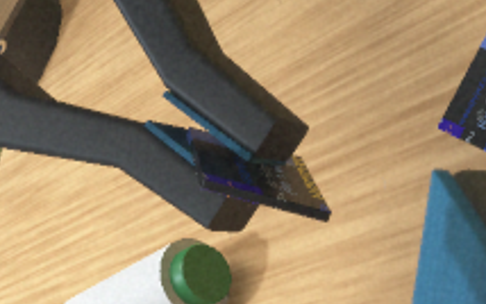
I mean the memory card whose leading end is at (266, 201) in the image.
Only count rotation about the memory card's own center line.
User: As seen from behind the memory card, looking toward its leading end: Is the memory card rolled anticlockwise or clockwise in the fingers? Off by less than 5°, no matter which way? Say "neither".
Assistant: clockwise

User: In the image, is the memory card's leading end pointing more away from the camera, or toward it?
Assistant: toward

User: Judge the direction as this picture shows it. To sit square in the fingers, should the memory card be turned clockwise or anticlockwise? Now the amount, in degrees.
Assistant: clockwise, 14.1°
